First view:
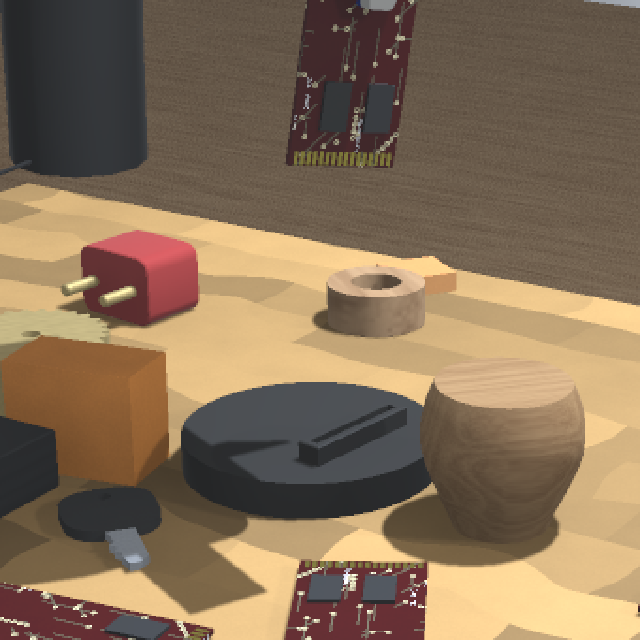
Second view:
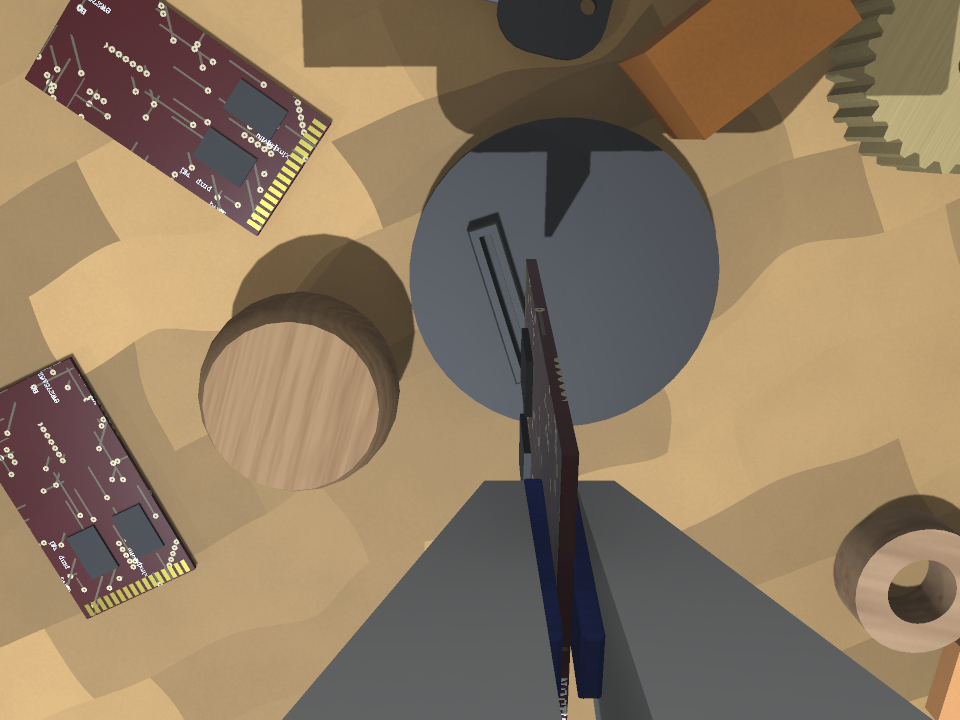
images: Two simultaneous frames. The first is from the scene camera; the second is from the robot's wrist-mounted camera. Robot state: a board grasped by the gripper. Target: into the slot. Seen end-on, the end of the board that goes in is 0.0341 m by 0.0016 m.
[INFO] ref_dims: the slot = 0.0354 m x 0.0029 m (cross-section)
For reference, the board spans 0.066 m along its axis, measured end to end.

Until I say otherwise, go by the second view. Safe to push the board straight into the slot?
Not yet. Swing the board's rear end 8° up in the image, pivoting on its tip. Roll it 18° counterclockwise, as seen from its rear end. Shift the board 1.2 mm right and 4.8 mm down in the image. Then slide it straight in.

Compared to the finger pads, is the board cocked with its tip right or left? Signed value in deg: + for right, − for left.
0
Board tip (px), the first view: (340, 165)
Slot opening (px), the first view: (354, 423)
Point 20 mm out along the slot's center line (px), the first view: (353, 360)
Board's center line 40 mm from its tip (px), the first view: (360, 20)
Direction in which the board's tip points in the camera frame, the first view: [-0.17, 0.94, 0.31]
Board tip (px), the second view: (528, 360)
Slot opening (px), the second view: (506, 305)
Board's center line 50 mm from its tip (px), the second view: (551, 522)
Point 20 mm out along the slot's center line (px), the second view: (511, 320)
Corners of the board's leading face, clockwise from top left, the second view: (525, 258), (536, 258), (531, 453), (521, 453)
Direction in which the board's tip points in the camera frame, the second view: [0.00, -0.37, 0.93]
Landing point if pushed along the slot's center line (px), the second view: (501, 285)
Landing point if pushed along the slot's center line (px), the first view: (342, 428)

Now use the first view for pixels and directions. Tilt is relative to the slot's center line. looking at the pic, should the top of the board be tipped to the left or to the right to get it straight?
left
